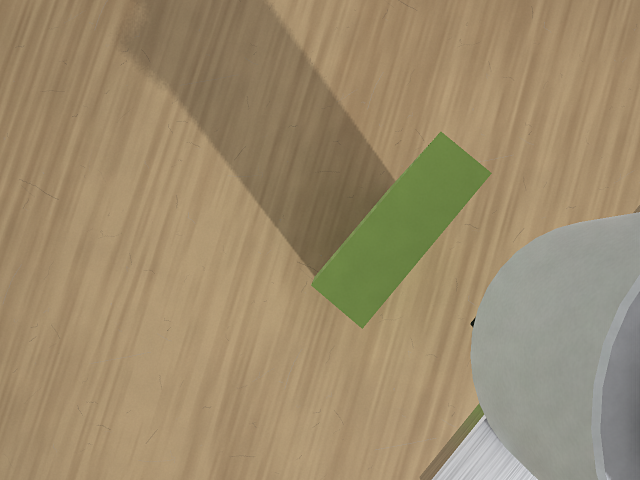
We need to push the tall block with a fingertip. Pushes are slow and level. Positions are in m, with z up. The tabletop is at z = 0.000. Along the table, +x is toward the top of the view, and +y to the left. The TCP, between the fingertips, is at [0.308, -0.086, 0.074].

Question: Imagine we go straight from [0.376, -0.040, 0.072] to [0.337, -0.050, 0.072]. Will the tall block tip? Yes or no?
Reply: Yes
